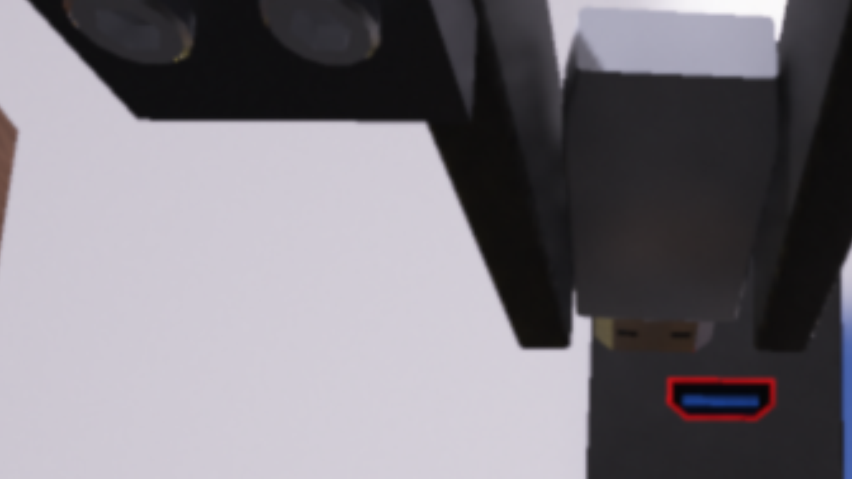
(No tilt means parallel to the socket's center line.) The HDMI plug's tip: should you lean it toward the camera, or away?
away

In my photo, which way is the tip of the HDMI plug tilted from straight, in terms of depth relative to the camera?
Toward the camera

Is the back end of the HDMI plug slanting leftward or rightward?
It slants rightward.

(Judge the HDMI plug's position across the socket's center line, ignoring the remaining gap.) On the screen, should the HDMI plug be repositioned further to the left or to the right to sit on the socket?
It should be repositioned further to the right.

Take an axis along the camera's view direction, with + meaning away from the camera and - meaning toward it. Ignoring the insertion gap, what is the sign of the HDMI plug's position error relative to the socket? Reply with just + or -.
-

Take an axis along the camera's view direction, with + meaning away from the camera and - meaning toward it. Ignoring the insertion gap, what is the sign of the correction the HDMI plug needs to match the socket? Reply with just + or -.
+
